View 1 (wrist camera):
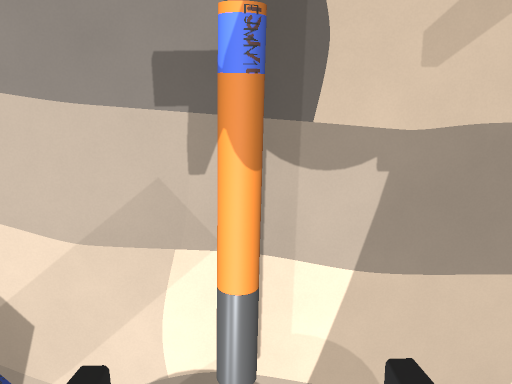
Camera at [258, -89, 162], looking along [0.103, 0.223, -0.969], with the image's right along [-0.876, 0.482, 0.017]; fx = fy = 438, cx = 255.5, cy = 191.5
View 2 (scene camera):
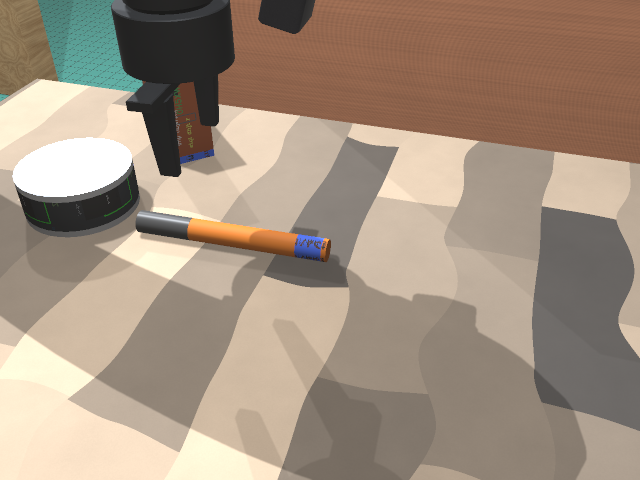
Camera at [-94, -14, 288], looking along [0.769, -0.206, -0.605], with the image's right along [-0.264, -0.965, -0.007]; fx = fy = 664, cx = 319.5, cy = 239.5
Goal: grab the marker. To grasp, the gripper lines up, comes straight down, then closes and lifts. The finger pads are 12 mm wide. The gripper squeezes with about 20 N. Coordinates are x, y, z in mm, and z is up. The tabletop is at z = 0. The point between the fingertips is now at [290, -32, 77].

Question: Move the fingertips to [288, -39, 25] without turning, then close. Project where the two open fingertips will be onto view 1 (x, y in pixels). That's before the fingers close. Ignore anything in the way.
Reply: [153, 261] and [334, 258]

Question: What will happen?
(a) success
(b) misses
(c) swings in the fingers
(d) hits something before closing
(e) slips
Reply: b

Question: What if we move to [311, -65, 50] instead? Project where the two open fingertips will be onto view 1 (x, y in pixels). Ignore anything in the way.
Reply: [9, 259] and [233, 254]

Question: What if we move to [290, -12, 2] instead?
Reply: [196, 296] and [348, 292]

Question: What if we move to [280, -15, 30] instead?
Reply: [208, 316] and [390, 312]

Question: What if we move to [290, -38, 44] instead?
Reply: [134, 292] and [341, 288]

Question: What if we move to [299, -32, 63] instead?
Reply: [98, 362] and [334, 357]
